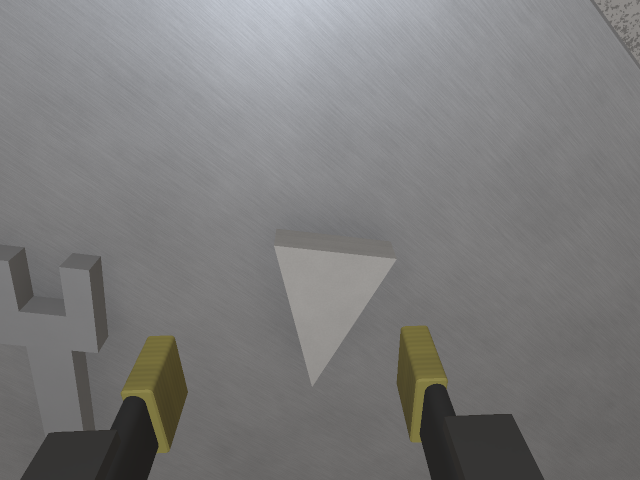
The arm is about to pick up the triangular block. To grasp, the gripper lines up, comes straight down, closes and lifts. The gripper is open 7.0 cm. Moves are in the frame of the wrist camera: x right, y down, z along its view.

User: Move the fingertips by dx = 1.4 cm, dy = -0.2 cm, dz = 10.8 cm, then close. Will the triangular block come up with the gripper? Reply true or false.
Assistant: true

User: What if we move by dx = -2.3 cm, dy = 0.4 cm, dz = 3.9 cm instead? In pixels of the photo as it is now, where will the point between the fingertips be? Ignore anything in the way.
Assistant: (240, 343)

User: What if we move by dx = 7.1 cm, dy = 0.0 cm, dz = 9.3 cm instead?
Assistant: (433, 312)

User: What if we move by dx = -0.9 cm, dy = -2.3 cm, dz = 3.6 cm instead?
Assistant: (273, 280)

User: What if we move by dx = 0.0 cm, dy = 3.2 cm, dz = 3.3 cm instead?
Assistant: (296, 417)

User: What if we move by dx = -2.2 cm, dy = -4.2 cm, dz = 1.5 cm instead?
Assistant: (232, 232)

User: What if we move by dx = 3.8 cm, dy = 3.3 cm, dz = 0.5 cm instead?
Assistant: (403, 454)

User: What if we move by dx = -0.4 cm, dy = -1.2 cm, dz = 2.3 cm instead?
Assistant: (283, 312)
